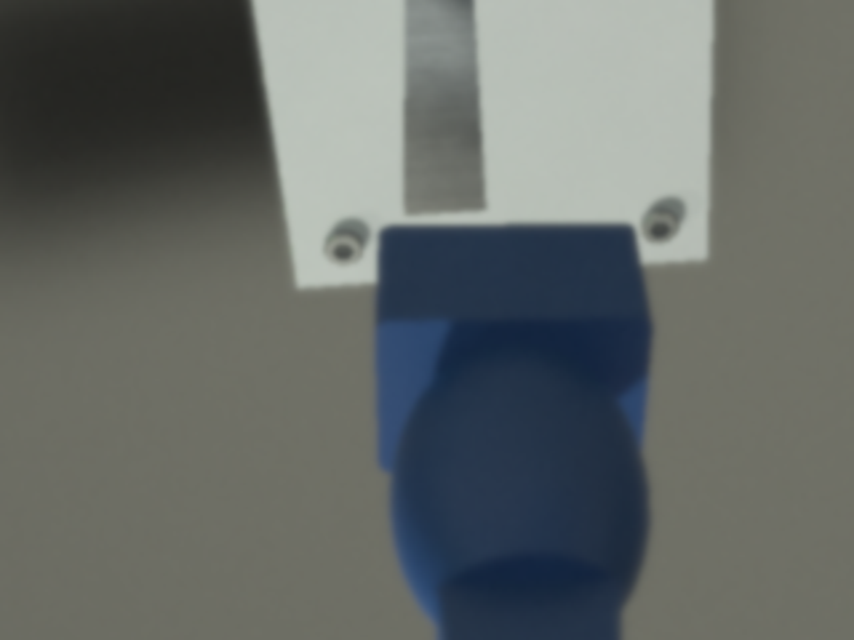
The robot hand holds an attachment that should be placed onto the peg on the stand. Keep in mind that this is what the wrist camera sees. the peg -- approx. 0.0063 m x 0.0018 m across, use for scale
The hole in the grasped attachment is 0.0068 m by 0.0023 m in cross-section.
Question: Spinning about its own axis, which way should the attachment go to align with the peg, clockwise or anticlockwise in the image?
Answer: It should go anticlockwise.
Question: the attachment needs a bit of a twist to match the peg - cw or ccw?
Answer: ccw
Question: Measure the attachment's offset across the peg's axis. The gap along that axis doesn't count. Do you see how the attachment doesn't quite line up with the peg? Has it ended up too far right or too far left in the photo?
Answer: It's ended up too far right.
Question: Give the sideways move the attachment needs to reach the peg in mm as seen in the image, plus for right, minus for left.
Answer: -4 mm
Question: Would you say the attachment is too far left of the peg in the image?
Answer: No
